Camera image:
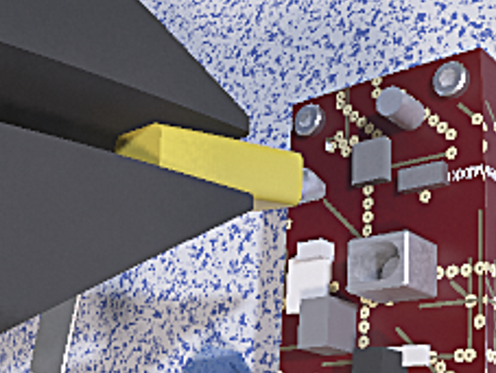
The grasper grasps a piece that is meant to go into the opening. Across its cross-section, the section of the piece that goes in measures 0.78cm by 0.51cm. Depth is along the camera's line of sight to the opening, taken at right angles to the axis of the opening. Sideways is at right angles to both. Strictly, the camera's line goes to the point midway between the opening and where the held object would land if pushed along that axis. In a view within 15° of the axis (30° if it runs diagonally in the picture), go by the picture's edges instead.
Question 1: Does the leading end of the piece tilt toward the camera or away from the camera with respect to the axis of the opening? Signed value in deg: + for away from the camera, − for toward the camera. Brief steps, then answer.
If it were straight, the piece would be seen about 44° from end-on
It's seen about 48° from end-on
Its rear end leans 48 - 44 = 4° away from the camera, so its leading end points toward the camera
Answer: -4

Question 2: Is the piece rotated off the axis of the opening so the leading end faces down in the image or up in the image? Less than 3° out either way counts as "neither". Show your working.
Leading end at (317, 190)
30 mm back along its center line: (139, 159)
If it were straight, that would be at (160, 121)
The difference has a component of 42.5 px down in the image
At about 8.05 px/mm, that's 42.5 / 8.05 = 5.3 mm
Its rear end leans asin(5.3 / 30) = 10° that way, so its leading end points up in the image
Answer: up

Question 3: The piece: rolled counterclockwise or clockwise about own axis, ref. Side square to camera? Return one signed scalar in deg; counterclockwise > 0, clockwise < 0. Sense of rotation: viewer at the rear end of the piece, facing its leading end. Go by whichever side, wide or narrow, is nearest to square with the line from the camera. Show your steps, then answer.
Across its leading end, its midline runs from (317, 199) to (317, 182)
Square to the camera, that would run from (315, 199) to (318, 182)
So it's rolled about 14° counterclockwise
Answer: 14

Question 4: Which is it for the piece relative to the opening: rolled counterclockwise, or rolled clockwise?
clockwise

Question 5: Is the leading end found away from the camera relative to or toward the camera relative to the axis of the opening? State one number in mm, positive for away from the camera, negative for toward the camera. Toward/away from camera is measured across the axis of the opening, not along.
4.0

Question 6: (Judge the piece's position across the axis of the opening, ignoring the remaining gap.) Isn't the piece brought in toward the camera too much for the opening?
No

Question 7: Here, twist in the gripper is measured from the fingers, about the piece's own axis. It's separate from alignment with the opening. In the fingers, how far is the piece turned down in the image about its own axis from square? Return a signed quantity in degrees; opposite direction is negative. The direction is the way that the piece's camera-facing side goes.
6
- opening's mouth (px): (375, 261)
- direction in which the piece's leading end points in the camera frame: [0.80, -0.01, 0.59]

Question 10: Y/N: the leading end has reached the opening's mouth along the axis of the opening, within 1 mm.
no
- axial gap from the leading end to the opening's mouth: 14.1 mm
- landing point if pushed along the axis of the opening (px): (373, 217)
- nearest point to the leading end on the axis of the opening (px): (319, 238)
